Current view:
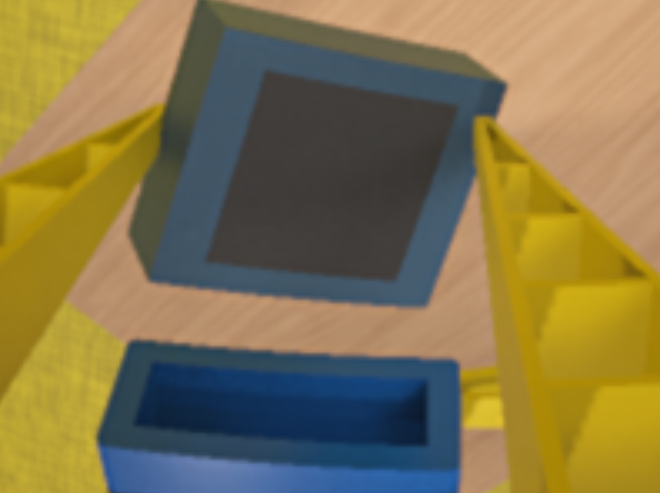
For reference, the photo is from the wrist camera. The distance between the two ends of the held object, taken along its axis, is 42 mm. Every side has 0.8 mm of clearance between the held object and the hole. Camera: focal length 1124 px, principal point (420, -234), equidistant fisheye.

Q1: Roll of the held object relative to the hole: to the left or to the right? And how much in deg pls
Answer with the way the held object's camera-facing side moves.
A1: Right, 25 degrees
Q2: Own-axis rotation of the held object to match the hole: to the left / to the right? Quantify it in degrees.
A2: Left, 25 degrees
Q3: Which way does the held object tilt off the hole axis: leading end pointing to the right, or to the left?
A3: Left
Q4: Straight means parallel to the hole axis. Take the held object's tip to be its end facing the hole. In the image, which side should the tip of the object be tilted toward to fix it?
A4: Right
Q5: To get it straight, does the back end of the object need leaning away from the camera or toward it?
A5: Toward the camera
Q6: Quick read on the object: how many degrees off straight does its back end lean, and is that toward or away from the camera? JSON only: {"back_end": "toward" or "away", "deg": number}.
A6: {"back_end": "away", "deg": 13}
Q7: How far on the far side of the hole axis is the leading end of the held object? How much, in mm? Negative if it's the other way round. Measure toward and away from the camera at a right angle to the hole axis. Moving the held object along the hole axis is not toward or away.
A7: +3
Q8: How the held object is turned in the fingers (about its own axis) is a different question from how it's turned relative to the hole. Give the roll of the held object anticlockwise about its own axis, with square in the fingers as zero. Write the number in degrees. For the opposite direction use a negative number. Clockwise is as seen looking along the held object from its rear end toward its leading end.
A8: +27
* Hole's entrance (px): (283, 405)
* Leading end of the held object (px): (279, 275)
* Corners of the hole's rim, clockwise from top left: (152, 361), (428, 378), (427, 446), (132, 425)
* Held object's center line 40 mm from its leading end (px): (352, 55)
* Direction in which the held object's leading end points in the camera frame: [-0.31, 0.95, -0.03]
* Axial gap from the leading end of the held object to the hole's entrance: 29 mm
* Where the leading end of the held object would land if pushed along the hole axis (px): (286, 393)
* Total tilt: 23 degrees
